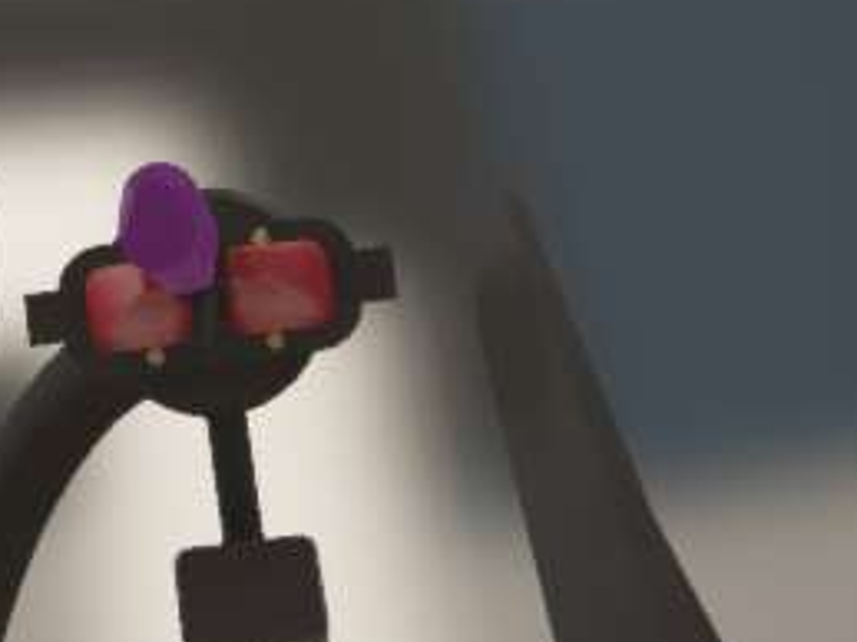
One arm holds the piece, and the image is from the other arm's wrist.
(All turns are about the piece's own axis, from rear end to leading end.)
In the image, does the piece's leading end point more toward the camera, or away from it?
Toward
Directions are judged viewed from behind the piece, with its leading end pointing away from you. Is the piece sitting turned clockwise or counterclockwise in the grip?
Counterclockwise
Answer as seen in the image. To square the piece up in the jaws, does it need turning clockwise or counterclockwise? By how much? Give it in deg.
Counterclockwise, 15 degrees
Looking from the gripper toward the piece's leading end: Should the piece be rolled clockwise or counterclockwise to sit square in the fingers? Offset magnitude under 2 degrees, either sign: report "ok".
Clockwise
